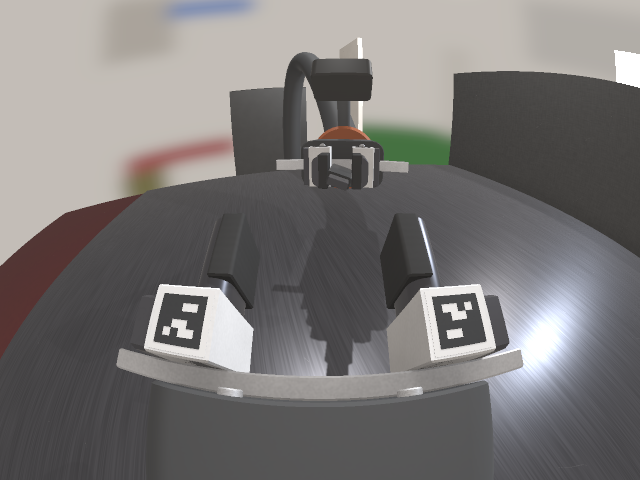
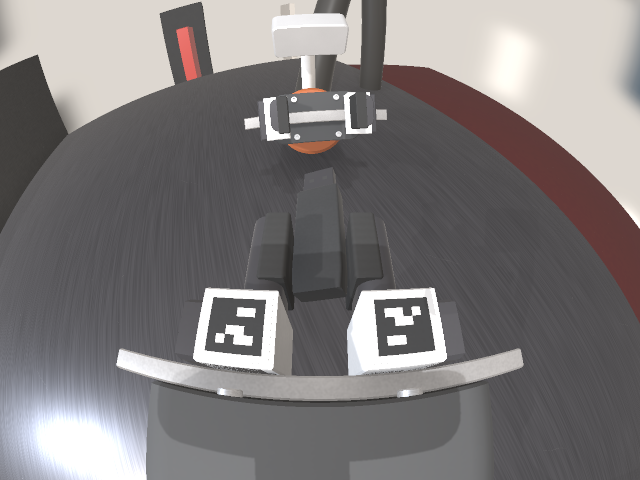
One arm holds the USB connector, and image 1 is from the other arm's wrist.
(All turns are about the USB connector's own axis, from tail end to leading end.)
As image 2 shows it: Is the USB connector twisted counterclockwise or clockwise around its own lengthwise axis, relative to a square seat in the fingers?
Counterclockwise
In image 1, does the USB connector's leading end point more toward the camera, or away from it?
Toward
